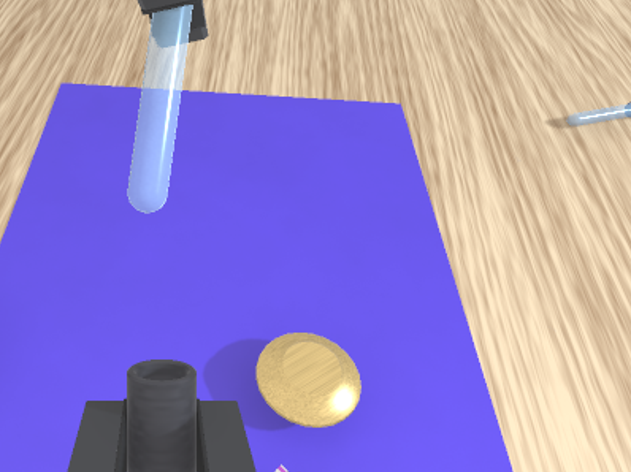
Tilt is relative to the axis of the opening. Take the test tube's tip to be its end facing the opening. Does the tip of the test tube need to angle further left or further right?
Further right
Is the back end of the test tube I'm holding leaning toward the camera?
No.
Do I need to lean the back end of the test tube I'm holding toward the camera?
Yes.
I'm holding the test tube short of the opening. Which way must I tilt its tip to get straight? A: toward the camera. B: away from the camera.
B
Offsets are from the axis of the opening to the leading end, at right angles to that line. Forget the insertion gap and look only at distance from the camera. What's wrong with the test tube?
Too far from the camera.
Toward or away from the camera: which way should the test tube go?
Toward the camera
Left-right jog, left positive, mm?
-3.2 mm
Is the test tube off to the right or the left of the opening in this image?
The left
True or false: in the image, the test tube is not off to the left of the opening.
False
